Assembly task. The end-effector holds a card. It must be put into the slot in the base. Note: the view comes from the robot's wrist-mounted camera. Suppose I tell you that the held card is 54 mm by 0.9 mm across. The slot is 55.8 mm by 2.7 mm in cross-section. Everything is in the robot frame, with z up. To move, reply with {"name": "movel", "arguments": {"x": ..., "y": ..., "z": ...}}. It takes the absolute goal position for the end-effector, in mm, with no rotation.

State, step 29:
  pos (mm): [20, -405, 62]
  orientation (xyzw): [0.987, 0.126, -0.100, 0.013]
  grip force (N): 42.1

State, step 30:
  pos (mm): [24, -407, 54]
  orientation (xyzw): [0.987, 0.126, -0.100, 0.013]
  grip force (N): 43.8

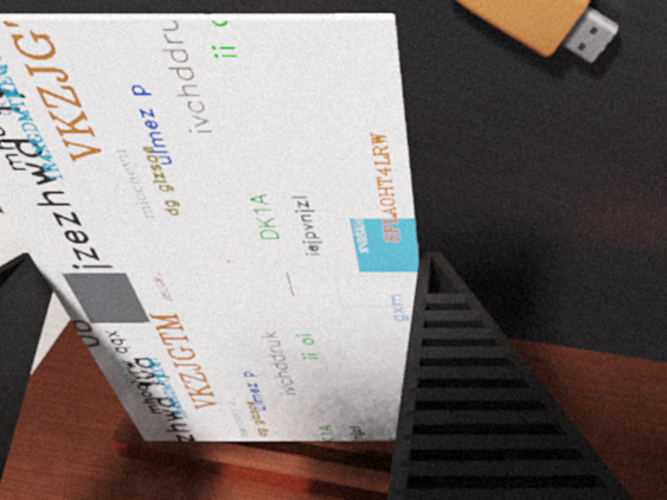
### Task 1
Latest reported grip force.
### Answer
43.8 N
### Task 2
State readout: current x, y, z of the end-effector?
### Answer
[24, -407, 54]
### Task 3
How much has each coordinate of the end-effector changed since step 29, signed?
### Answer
[4, -2, -8]
